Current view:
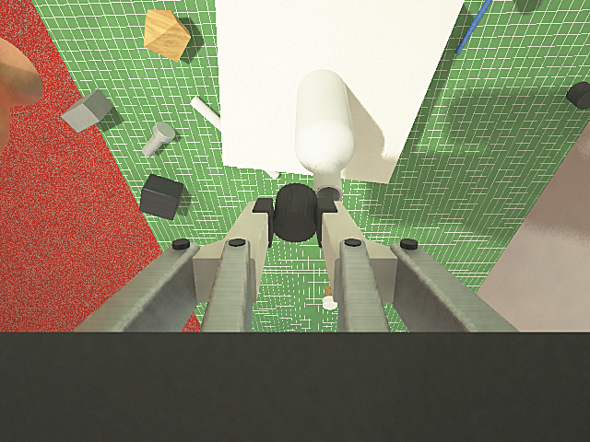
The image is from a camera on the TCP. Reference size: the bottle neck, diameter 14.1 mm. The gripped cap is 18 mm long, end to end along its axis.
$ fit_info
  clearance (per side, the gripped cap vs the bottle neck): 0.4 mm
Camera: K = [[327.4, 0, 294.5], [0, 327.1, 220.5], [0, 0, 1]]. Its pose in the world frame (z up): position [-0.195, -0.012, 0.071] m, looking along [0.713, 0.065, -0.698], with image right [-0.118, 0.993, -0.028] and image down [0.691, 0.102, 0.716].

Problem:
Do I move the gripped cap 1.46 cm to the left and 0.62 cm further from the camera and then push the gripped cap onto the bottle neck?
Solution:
No. That move goes the wrong way. Tilt the gripped cap's rear end 2° to the right, pivoting on its leading end. Shift the gripped cap 1.46 cm to the right and 0.62 cm further from the camera. Then slide it straight on.

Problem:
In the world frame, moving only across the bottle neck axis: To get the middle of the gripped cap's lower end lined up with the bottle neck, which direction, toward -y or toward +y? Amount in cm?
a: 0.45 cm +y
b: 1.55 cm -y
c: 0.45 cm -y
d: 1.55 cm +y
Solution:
d

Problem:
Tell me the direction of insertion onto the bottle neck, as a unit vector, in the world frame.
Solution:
[0.00, 0.00, -1.00]

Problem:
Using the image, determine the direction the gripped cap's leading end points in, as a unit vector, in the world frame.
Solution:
[0.00, 0.04, -1.00]

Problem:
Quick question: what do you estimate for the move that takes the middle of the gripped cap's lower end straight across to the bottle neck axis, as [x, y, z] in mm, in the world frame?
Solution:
[3.6, 15.5, 0.0]

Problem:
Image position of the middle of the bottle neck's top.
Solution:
(328, 196)

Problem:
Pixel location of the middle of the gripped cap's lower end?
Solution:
(296, 198)

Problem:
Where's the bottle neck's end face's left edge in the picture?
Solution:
(313, 196)

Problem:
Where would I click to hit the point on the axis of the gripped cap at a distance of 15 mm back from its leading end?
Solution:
(294, 222)

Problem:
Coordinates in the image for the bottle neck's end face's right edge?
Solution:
(342, 196)

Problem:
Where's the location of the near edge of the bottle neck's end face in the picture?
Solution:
(328, 184)

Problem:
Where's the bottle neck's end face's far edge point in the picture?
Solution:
(327, 206)

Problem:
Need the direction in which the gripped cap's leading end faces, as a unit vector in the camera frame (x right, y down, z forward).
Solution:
[0.07, -0.71, 0.70]

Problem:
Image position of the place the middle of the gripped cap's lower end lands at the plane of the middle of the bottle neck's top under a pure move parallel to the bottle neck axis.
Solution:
(297, 187)

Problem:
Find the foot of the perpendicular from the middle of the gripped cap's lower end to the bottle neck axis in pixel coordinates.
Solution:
(328, 208)

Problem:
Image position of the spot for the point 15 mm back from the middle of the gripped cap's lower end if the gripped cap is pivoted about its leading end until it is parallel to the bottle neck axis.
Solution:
(295, 222)

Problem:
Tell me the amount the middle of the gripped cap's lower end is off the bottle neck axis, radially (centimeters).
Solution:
1.59 cm
